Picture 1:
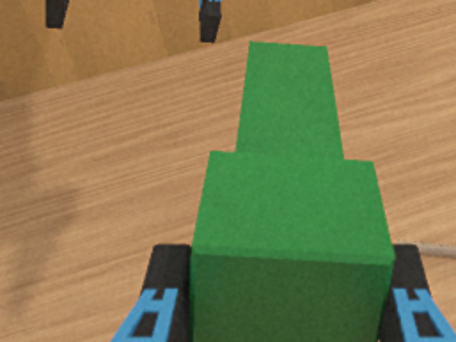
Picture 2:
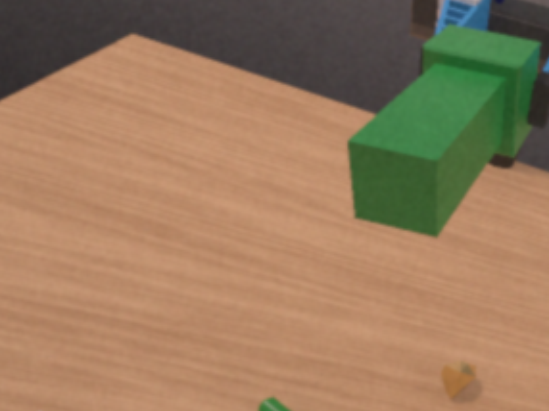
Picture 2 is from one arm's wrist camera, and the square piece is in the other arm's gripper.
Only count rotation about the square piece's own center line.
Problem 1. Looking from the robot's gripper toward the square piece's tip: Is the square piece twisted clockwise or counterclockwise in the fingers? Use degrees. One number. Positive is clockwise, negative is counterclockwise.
5
